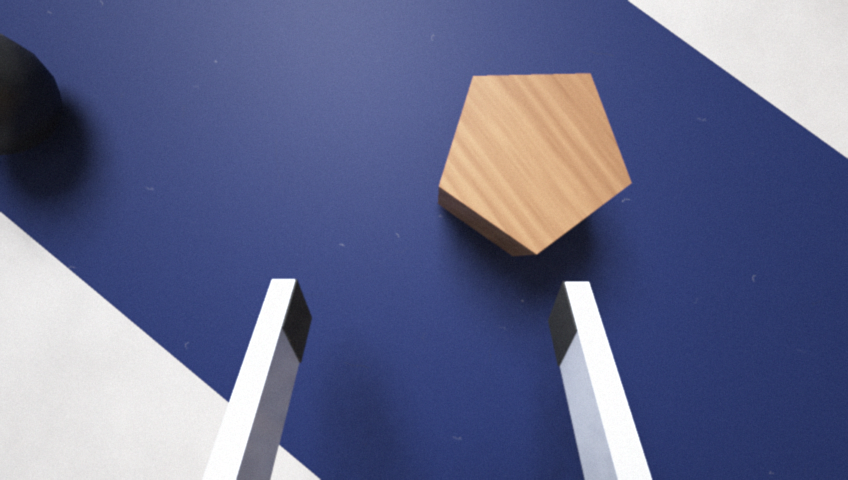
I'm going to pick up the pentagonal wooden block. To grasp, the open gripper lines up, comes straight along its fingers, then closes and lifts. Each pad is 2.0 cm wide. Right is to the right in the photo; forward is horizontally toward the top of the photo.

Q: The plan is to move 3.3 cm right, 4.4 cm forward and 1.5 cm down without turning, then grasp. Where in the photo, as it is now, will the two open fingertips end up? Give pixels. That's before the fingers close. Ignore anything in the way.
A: (416, 168) and (636, 168)

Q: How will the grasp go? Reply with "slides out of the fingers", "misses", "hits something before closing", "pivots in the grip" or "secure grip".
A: secure grip

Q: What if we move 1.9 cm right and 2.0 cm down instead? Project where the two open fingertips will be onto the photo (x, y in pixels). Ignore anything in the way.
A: (376, 294) and (591, 296)

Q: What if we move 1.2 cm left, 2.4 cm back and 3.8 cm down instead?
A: (305, 351) and (497, 353)

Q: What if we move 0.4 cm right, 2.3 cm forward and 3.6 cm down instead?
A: (345, 233) and (536, 234)

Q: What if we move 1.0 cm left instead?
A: (271, 299) and (520, 301)

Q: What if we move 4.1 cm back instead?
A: (303, 438) and (557, 442)
